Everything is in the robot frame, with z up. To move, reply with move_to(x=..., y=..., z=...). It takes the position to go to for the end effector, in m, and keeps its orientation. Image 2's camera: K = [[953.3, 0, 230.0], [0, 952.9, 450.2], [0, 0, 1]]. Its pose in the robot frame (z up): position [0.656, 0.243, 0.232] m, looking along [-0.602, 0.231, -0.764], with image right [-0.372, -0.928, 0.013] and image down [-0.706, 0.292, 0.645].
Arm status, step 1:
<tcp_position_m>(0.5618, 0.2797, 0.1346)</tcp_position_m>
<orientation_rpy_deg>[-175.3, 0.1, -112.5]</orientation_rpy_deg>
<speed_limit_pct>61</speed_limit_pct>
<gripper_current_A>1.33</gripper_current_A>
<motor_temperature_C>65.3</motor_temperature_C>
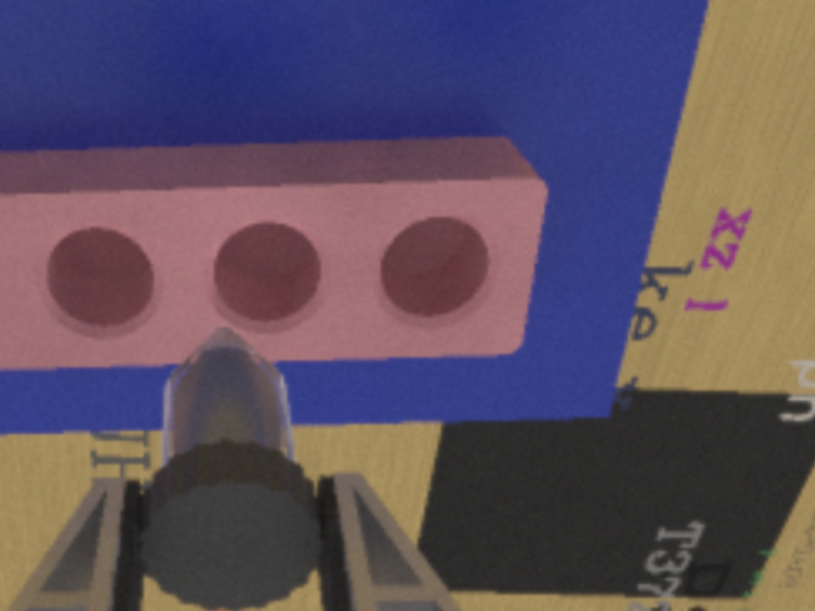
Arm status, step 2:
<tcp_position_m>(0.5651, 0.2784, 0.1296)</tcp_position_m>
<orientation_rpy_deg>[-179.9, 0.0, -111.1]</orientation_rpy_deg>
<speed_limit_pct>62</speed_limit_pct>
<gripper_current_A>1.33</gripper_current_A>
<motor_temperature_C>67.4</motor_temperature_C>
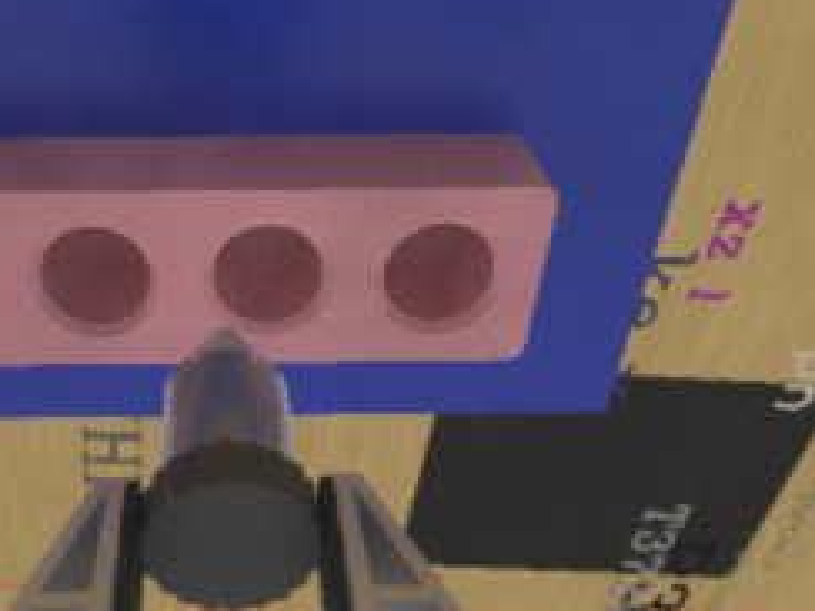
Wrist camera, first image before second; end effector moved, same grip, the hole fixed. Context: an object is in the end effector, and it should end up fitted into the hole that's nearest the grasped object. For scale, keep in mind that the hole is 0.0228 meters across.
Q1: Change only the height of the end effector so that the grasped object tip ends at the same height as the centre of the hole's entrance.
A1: move_to(x=0.5651, y=0.2784, z=0.1047)

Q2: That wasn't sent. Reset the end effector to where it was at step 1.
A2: move_to(x=0.5618, y=0.2797, z=0.1346)
